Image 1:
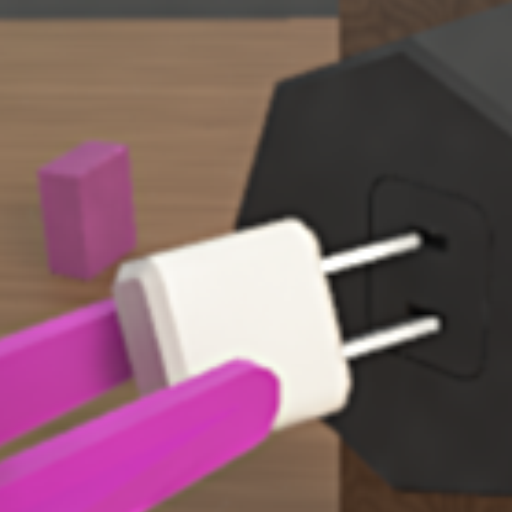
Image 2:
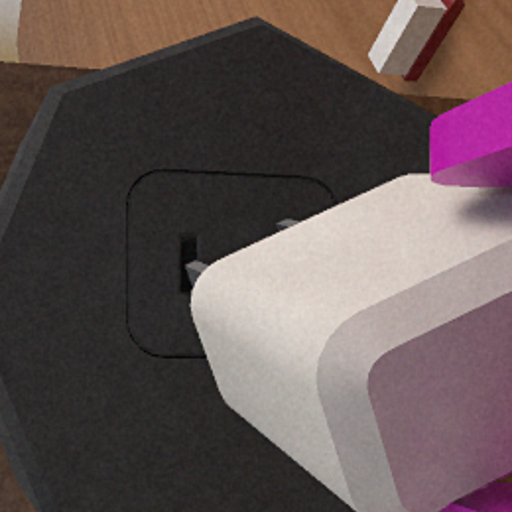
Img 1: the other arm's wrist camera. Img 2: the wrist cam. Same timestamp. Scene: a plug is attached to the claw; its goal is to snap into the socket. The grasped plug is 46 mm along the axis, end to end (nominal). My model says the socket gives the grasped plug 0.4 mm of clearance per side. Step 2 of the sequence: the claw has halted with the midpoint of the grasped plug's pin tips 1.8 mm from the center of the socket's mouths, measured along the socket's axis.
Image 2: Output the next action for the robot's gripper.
Swing the plug's back end 14° up in the image and 3° away from the camera, pivoting on its tip. Turn it 25° clockwise, as seen from its back end. Then slide it straight in.

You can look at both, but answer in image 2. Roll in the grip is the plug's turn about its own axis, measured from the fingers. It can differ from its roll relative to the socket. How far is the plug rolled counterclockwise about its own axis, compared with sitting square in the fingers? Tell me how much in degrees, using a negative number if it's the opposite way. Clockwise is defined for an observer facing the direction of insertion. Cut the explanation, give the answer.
25

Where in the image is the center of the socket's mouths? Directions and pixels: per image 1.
(425, 279)

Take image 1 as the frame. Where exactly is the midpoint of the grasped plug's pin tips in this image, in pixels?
(417, 282)

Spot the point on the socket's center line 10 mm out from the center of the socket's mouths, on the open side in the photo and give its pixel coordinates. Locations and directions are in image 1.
(382, 300)

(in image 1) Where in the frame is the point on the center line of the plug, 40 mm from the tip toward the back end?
(184, 351)

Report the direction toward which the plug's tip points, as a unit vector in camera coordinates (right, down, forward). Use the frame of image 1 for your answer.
[0.89, -0.28, 0.37]

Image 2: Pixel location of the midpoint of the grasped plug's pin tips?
(242, 264)

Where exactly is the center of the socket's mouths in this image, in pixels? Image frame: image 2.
(236, 265)

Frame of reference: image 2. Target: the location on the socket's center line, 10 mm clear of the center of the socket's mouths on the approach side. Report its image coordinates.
(274, 256)

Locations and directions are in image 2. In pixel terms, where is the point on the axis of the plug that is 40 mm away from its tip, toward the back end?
(474, 346)

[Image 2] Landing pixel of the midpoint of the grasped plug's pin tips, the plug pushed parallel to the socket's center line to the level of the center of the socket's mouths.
(236, 266)

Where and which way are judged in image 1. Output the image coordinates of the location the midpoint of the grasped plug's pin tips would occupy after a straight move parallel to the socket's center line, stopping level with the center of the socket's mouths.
(425, 279)

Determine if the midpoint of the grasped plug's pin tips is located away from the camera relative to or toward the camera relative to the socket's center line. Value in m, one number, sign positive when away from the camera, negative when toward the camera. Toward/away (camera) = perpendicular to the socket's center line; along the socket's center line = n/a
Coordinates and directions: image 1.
0.0001
